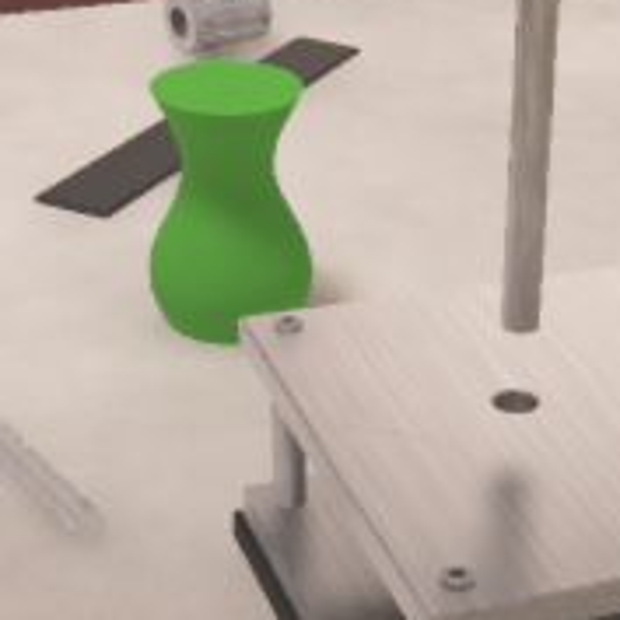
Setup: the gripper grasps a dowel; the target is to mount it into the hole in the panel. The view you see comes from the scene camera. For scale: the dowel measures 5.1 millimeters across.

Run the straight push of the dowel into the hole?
Yes. It's lined up and straight, so push it straight in.
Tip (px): (519, 324)
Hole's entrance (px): (515, 401)
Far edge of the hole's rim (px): (516, 390)
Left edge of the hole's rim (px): (493, 400)
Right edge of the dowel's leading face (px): (539, 325)
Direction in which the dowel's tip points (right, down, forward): [-0.06, 0.86, 0.50]
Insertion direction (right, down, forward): [-0.06, 0.86, 0.50]
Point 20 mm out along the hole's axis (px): (523, 264)
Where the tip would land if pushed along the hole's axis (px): (515, 401)
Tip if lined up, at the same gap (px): (519, 324)
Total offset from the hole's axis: 0.0 mm
